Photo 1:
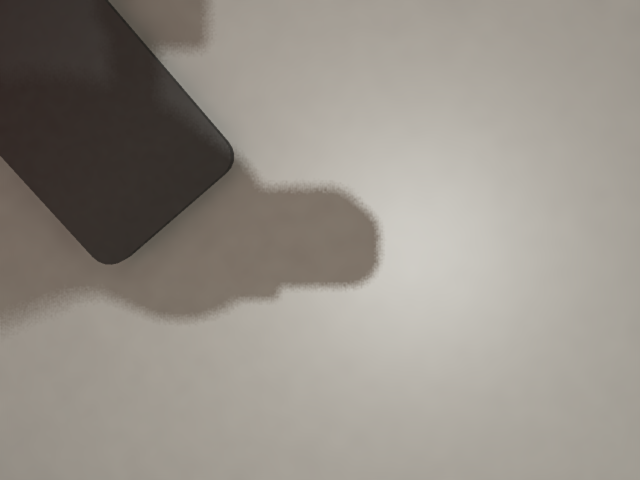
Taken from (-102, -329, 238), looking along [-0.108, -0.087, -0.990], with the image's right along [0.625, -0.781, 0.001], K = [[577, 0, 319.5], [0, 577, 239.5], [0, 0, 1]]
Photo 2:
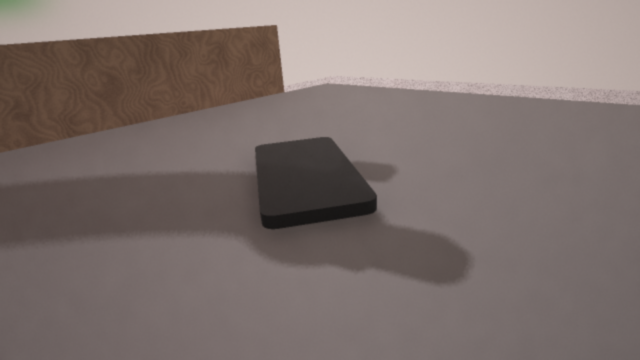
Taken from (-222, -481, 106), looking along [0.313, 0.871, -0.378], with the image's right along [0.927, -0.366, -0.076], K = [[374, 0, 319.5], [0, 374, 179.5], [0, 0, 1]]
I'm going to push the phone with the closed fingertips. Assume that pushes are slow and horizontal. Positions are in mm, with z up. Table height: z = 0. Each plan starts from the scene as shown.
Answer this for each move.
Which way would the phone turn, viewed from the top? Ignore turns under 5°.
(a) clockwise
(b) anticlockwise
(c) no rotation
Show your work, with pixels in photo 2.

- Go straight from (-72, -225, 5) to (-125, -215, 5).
Center of mass: (304, 171)
Path: (384, 154) to (319, 163)
Looking along the push, its line passes 14 mm right of the center of mass.
Pushing on the right turns it counterclockwise.
Answer: b

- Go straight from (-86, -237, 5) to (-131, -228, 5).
Center of mass: (304, 171)
Path: (376, 161) to (319, 169)
Looking along the push, its line passes 1 mm left of the center of mass.
That leaves almost no lever to turn it.
Answer: c

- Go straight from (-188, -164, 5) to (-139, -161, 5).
Center of mass: (304, 171)
Path: (230, 160) to (284, 149)
Looking along the push, its line passes 63 mm left of the center of mass.
Pushing on the left turns it clockwise.
Answer: a
